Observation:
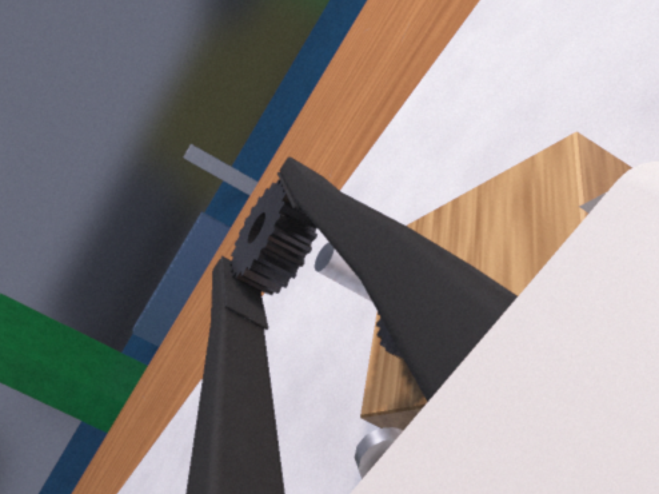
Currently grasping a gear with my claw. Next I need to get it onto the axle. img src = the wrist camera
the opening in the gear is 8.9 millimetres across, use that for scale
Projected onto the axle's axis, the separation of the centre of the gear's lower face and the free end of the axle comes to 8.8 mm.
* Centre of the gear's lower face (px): [290, 245]
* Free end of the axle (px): [324, 256]
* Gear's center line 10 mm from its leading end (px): [257, 228]
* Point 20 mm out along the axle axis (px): [258, 219]
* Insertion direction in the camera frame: [0.86, 0.48, 0.15]
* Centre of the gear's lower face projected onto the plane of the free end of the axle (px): [319, 261]
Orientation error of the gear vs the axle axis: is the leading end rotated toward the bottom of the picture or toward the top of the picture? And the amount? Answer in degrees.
Up, 2°
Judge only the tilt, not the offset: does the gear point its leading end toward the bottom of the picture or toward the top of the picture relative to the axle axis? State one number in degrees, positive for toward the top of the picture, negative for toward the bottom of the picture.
2
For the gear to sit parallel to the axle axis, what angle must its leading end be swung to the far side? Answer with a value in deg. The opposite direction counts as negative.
0
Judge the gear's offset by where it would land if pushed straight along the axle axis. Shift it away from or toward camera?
Toward
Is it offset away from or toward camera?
Away
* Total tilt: 2°
